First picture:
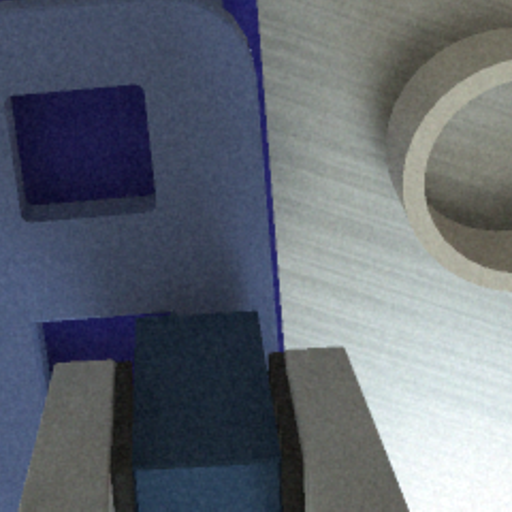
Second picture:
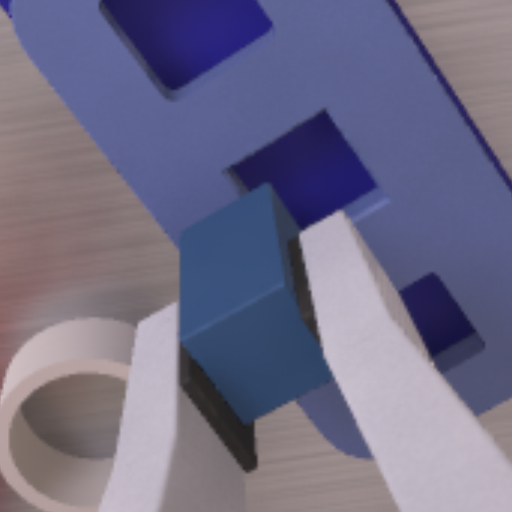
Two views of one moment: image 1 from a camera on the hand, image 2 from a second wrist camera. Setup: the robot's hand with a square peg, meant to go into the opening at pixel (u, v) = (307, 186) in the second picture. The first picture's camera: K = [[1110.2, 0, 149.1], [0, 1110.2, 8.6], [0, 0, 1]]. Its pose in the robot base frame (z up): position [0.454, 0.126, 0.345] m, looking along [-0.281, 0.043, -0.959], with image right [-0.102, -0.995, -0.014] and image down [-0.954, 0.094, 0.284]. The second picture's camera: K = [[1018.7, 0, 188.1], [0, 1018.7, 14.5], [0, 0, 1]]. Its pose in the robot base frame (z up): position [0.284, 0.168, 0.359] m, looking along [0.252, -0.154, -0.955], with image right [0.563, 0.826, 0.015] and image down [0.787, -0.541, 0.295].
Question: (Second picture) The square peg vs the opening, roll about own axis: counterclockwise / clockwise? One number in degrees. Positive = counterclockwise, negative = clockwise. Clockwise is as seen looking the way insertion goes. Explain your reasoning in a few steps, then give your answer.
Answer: Across its tip, its midline runs from x=207, y=268 to x=294, y=219
Matched to the opening, that would run from x=208, y=269 to x=293, y=218
So it's rolled about 2° clockwise
Final answer: -2

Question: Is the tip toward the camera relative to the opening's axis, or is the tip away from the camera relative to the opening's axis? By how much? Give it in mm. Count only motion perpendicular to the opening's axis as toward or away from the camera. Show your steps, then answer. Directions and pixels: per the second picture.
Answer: The second picture: tip at x=250, y=244, opening at x=307, y=186
The first picture: tip at x=199, y=364, opening at x=110, y=378
Let g be the gap along the axis, d the offset away from the second picture's camera, and s the offset to the right in the second picture
s ≈ -11.0 mm
In the second picture it looks 6.8 mm out along the axis: 0.46 g + 0.88 d + 0.06 s = 6.8
In the first picture it looks -2.7 mm out along the axis: 0.57 g - 0.8 d - 0.17 s = -2.7
Solving: g = 2.2 mm, d = 7.3 mm
Final answer: away, 7.3 mm
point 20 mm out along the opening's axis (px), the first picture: x=103, y=474
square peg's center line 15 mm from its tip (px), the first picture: x=204, y=435
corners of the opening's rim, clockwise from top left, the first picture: x=35, y=325, x=170, y=314, x=183, y=429, x=53, y=439
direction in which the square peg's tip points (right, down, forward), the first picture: [0.00, -0.30, 0.96]
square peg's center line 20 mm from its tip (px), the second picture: x=258, y=313
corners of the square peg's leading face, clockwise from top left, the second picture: x=180, y=230, x=268, y=180, x=320, y=258, x=234, y=305
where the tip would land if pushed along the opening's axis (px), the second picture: x=249, y=237
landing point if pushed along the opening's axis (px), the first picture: x=199, y=355

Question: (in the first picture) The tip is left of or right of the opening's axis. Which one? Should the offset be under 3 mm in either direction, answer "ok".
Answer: right

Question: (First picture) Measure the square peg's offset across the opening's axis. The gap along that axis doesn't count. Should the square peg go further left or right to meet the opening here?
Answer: left
